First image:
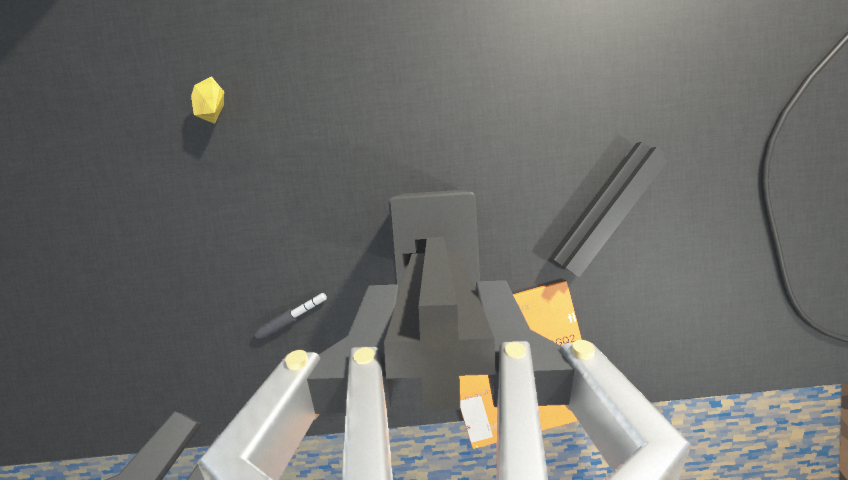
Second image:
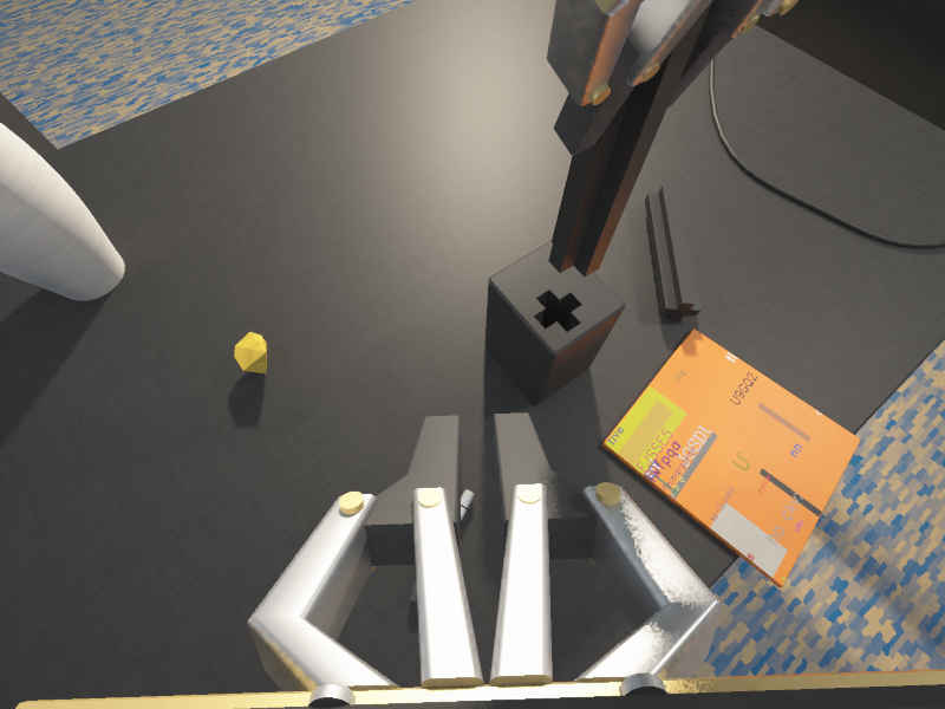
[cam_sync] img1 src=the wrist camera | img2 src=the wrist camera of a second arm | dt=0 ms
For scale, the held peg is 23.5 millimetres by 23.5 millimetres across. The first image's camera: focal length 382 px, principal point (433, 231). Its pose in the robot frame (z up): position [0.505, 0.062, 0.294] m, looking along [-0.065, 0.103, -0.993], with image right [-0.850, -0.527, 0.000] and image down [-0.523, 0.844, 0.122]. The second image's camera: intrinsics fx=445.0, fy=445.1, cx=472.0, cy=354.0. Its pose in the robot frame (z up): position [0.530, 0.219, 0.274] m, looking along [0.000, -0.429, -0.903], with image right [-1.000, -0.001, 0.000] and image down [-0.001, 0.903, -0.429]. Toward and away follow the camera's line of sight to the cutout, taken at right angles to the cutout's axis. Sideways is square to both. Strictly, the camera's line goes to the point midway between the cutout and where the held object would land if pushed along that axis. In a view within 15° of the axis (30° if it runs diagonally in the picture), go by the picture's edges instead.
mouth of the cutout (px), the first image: (424, 260)
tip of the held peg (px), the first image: (436, 261)
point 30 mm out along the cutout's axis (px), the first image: (422, 272)
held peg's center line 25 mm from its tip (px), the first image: (436, 272)
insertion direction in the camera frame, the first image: [0.00, -0.12, 0.99]
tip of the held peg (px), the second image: (574, 255)
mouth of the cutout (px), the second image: (558, 310)
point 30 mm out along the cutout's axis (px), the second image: (569, 275)
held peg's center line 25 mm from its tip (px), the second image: (587, 215)
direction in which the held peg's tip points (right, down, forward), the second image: [0.00, 0.43, 0.90]
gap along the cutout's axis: 33.2 mm
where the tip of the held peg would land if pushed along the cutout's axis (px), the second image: (561, 295)
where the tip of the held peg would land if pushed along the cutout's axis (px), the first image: (435, 249)
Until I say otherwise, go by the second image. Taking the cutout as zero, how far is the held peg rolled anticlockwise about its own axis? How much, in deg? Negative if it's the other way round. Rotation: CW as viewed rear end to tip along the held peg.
-2
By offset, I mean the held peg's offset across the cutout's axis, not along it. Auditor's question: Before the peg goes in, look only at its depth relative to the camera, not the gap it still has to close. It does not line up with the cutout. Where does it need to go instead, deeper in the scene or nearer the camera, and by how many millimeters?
Nearer the camera, 9.1 mm
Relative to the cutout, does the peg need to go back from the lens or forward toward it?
Forward toward the lens, 9.1 mm.
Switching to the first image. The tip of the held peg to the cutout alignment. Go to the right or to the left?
left
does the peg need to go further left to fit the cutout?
yes
